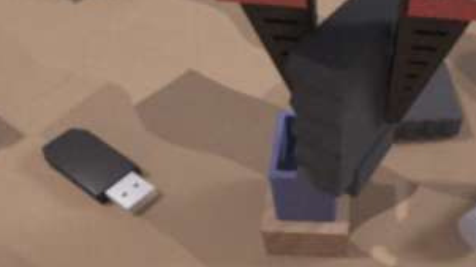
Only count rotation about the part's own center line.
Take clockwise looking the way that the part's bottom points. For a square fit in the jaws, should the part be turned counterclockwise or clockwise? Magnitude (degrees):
counterclockwise, 27°

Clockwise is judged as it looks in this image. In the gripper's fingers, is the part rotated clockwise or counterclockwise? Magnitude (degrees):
clockwise, 27°

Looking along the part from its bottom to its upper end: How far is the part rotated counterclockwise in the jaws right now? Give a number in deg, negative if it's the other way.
27

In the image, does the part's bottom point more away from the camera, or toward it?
away

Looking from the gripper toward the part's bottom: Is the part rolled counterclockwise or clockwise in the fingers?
clockwise
